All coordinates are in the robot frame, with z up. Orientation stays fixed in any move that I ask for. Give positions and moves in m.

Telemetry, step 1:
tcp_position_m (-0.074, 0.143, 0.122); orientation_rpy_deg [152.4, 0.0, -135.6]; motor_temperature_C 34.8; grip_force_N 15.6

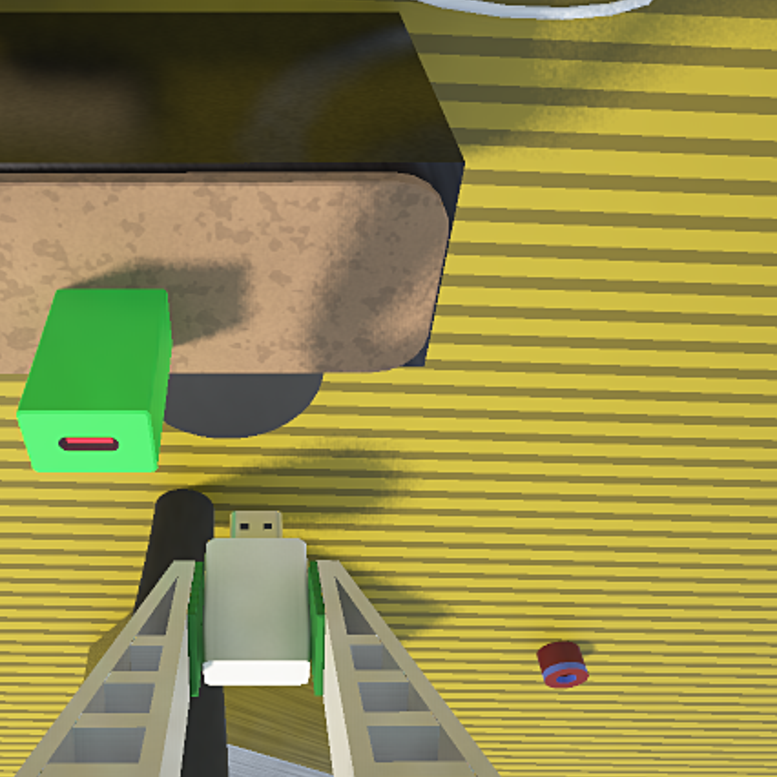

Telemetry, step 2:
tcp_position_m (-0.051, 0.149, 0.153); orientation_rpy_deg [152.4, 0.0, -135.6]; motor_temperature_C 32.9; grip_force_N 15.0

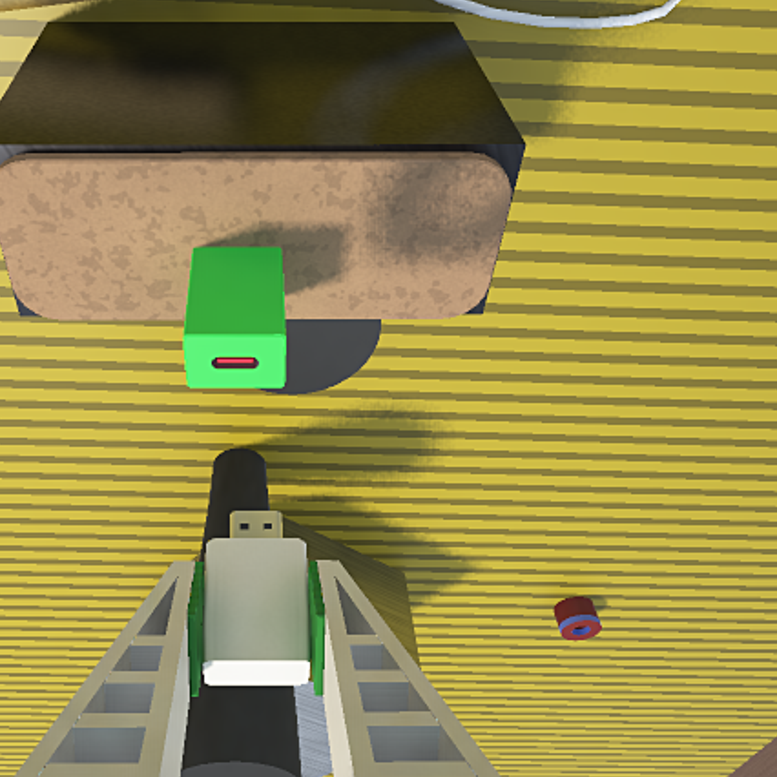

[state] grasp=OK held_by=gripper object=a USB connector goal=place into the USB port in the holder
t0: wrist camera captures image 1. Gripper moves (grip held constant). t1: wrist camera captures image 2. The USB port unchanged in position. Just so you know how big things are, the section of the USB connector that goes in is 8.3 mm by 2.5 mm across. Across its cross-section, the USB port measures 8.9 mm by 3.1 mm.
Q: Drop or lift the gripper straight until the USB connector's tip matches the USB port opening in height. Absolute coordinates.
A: (-0.051, 0.149, 0.121)

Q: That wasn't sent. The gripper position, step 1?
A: (-0.074, 0.143, 0.122)

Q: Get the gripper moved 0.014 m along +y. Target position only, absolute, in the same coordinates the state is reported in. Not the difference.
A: (-0.051, 0.163, 0.153)
